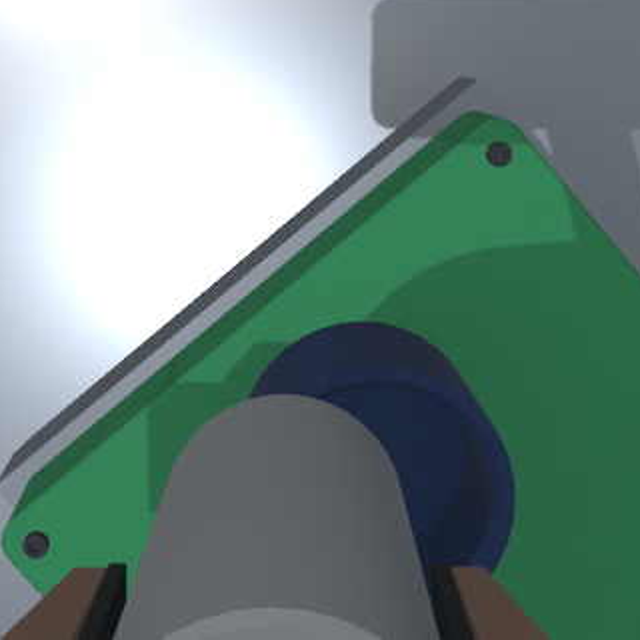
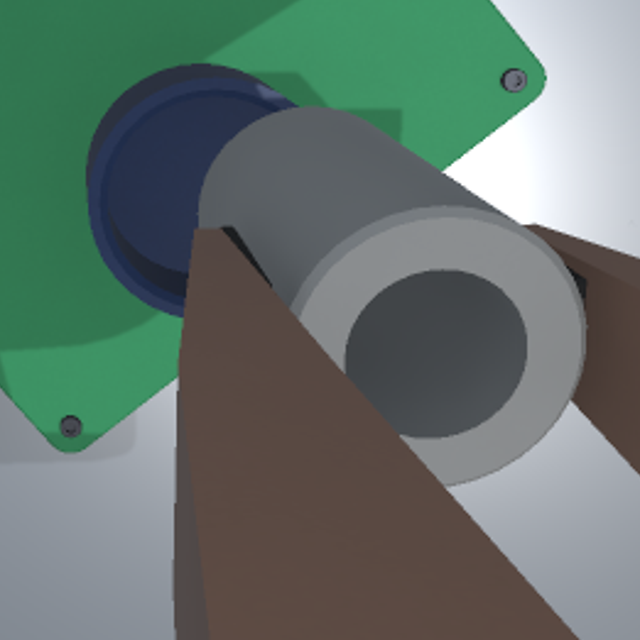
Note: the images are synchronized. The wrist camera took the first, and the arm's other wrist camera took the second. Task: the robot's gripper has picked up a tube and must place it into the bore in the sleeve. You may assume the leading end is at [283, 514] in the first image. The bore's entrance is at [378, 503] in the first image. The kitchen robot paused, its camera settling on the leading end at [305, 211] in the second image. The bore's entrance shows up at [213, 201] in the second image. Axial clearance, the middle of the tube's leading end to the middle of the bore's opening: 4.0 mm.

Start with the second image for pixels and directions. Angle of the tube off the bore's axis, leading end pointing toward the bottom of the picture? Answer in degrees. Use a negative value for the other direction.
-3

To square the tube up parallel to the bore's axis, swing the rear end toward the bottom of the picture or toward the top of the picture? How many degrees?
3° up

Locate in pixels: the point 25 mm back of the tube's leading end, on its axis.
[350, 261]

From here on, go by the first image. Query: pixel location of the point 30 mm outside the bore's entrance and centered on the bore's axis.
[413, 627]

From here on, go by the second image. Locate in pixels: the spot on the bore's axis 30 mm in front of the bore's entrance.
[240, 248]

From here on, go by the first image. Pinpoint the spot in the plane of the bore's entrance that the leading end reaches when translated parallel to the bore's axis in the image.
[282, 501]

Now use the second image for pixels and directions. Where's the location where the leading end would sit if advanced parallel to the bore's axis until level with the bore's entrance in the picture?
[300, 206]

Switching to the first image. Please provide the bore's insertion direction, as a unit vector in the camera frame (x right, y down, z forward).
[-0.05, -0.06, 1.00]

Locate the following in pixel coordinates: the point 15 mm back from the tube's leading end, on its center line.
[281, 565]

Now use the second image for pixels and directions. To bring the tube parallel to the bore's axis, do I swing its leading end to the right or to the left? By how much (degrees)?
3° right

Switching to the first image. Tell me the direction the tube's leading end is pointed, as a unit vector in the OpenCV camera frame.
[0.00, 0.00, 1.00]

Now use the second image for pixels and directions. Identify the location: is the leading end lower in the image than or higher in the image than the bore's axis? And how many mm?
0 mm

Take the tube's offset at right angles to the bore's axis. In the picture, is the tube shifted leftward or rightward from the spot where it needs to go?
It's shifted rightward.

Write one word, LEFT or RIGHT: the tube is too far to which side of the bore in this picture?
RIGHT

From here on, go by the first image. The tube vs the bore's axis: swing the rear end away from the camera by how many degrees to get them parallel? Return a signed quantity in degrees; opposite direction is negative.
4

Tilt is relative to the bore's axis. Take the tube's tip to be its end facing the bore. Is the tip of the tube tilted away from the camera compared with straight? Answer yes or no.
yes

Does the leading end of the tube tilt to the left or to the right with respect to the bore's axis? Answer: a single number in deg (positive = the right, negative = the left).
2
